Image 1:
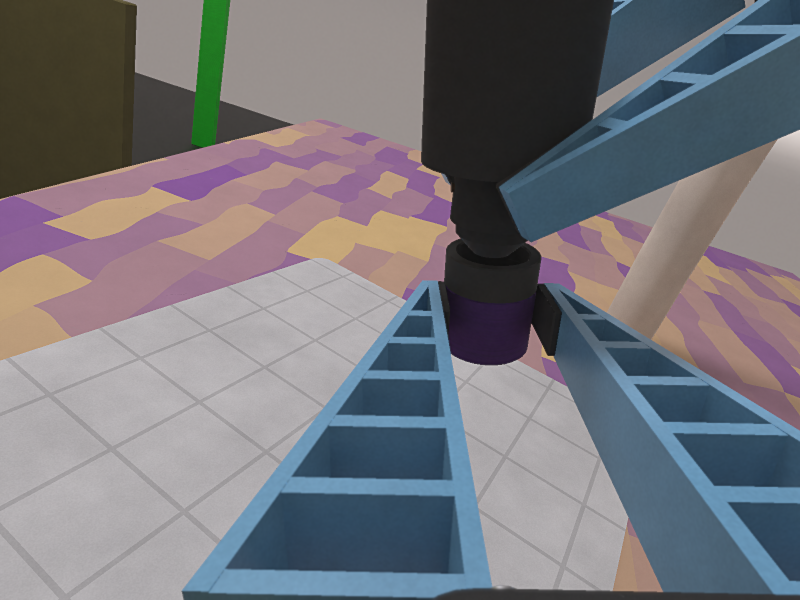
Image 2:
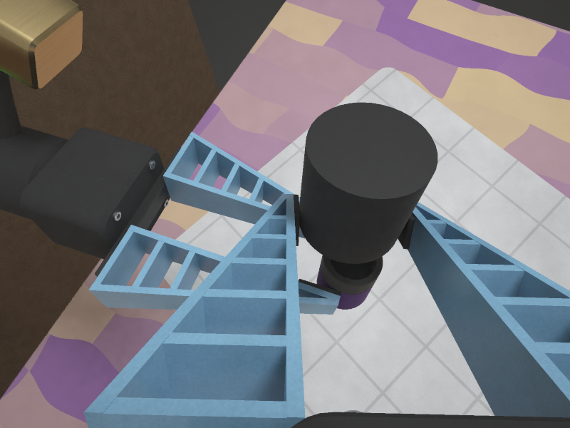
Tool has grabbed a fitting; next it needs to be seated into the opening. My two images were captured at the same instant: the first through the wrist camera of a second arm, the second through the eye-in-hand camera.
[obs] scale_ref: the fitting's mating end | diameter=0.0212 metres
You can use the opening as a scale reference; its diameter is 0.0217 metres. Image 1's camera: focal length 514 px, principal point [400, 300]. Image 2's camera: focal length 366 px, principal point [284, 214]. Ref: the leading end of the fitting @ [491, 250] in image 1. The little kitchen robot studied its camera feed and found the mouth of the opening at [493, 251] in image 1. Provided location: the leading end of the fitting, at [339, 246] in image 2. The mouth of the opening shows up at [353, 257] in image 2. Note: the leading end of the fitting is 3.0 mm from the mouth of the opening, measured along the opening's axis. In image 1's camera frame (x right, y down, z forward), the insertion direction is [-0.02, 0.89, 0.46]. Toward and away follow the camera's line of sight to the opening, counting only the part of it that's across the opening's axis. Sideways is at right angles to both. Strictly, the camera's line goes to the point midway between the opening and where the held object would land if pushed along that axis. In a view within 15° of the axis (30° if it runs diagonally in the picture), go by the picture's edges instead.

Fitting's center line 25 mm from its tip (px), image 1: [500, 162]
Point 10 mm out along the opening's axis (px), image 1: [496, 219]
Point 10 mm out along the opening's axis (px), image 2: [356, 247]
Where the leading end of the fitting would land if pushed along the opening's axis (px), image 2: [338, 249]
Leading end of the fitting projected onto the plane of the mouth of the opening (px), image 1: [490, 260]
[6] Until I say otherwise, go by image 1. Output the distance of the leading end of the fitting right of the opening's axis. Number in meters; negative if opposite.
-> -0.0007
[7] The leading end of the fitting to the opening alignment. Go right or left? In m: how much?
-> 0.0007 m right
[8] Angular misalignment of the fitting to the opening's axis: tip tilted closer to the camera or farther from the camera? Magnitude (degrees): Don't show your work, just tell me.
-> 0°
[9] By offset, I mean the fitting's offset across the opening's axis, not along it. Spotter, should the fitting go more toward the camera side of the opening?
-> No
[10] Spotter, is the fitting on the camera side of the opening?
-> Yes
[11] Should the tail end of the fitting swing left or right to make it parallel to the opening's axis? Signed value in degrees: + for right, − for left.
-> 0
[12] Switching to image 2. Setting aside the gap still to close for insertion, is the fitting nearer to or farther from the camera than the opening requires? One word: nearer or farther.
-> farther
